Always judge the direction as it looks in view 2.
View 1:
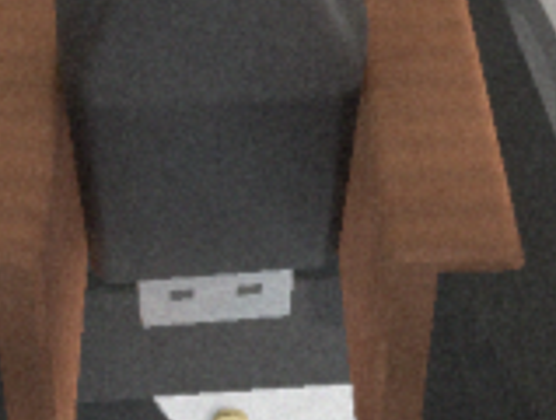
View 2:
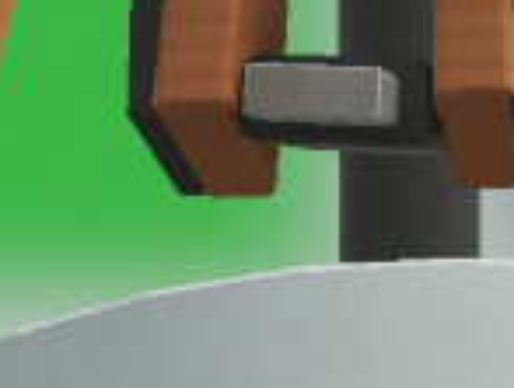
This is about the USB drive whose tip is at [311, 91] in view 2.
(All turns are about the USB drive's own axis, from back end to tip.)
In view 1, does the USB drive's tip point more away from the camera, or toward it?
Away

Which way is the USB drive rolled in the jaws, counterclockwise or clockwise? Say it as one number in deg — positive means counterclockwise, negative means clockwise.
-5
